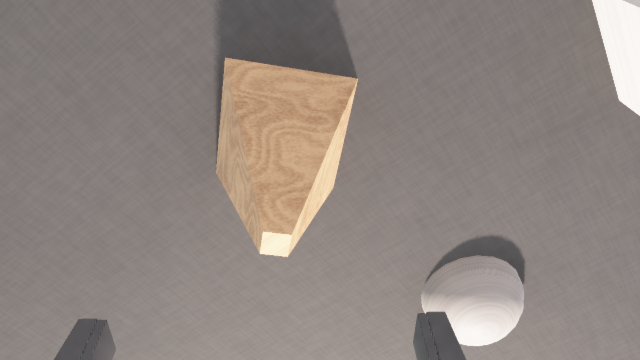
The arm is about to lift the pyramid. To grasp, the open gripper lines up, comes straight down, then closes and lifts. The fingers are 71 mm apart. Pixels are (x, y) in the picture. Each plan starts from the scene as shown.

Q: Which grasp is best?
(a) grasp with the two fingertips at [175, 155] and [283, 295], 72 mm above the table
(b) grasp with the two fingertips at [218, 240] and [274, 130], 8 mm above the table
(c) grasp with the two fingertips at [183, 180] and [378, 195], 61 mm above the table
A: (c)

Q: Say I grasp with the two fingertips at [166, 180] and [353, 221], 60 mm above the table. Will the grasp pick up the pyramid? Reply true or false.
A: true

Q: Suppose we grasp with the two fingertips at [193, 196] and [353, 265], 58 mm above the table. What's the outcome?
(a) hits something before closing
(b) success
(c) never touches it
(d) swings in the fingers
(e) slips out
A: e

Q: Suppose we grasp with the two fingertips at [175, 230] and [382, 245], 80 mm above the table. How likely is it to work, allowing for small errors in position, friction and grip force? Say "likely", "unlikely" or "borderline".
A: likely

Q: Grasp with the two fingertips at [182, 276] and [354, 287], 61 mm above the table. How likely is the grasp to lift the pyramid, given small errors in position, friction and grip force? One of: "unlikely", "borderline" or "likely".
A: unlikely

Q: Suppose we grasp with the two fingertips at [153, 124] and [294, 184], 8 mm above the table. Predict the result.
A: A finger hits the pyramid on the way in.
